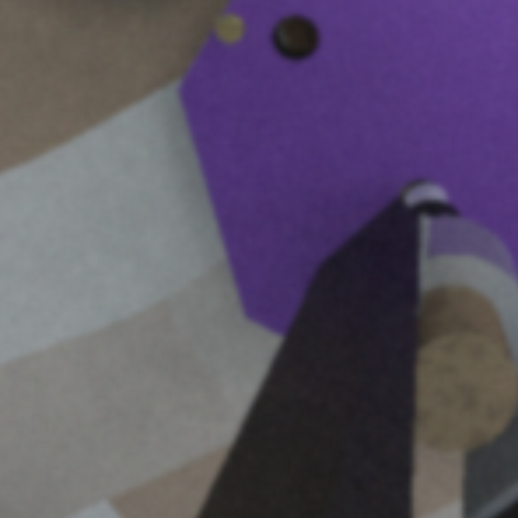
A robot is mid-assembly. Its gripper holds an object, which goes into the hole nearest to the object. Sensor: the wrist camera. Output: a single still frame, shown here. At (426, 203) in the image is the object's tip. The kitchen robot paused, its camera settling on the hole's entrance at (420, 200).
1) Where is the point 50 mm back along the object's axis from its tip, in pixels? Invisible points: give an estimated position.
(451, 351)

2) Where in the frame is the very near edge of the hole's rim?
(421, 179)

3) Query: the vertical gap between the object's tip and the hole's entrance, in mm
11.0 mm

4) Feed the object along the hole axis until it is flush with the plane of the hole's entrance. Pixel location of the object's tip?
(426, 178)

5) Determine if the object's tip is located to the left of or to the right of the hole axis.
Right

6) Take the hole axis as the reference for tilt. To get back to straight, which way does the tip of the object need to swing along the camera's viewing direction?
Toward the camera

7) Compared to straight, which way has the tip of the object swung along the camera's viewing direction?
Away from the camera

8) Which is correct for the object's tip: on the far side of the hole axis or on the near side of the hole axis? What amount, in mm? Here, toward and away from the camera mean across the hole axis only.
Near side, 5.1 mm

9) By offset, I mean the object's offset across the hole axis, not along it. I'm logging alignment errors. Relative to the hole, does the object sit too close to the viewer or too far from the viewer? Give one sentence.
It sits too close to the viewer.

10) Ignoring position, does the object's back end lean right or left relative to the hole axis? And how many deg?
Right, 4°

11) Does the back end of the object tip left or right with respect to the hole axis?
Right
